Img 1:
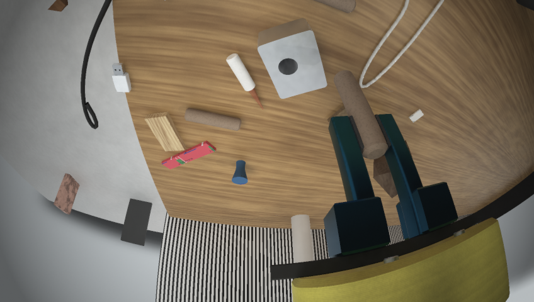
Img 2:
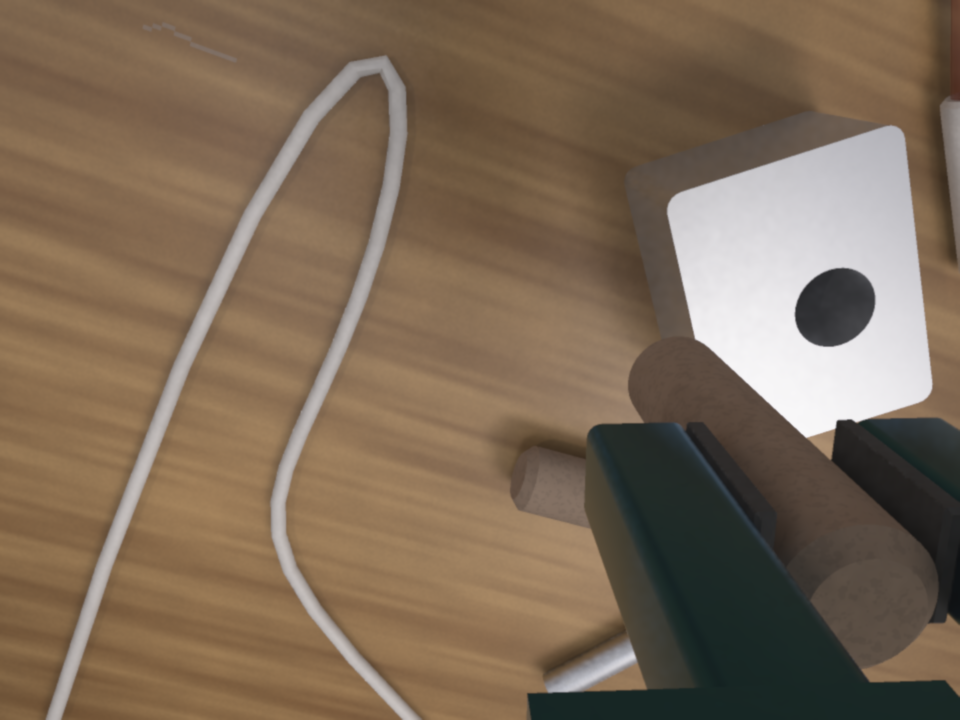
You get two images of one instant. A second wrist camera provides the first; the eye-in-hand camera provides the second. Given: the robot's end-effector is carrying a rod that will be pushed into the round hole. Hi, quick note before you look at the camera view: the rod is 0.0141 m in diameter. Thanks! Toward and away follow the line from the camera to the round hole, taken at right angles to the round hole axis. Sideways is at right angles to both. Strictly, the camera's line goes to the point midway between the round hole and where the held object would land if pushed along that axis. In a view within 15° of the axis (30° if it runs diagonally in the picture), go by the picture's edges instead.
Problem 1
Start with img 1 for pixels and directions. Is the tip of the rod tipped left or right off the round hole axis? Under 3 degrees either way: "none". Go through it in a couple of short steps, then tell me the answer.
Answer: Tip at x=342, y=76
50 mm back along its center line: x=369, y=136
If it were straight, that would be at x=368, y=132
The difference has a component of 1.3 px right
At about 1.84 px/mm, that's 1.3 / 1.84 = 0.7 mm
Its tail end leans asin(0.7 / 50) = 1° that way, so its tip points left
Answer: none
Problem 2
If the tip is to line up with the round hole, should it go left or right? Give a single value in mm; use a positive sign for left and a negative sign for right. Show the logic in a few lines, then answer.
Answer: Tip at x=342, y=76, round hole at x=288, y=66
Gap along the axis ≈ 20.5 mm
Pushed straight in, it lands at x=334, y=61
Its miss has a component of 45.5 px right
Scale that way ≈ 1.33 px/mm
Offset = 45.5 / 1.33 = 34.2 mm
Answer: +34.2
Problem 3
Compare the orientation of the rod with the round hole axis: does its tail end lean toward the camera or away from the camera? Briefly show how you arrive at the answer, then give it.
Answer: If it were straight, the rod would be seen about 38° from end-on
It's seen about 42° from end-on
Its tail end leans 42 - 38 = 4° away from the camera, so its tip points toward the camera
Answer: away
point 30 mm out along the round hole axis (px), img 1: x=292, y=90
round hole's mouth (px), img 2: x=835, y=308
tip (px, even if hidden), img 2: x=671, y=377
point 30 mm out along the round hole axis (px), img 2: x=935, y=371
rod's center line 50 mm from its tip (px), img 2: x=809, y=545
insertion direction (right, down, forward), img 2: [-0.08, -0.36, 0.93]
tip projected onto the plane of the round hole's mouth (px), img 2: x=636, y=333
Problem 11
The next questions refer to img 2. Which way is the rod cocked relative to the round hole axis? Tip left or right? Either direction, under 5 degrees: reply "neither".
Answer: neither
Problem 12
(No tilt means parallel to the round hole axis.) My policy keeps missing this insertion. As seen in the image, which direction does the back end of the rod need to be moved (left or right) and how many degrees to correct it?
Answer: Right, 2 degrees
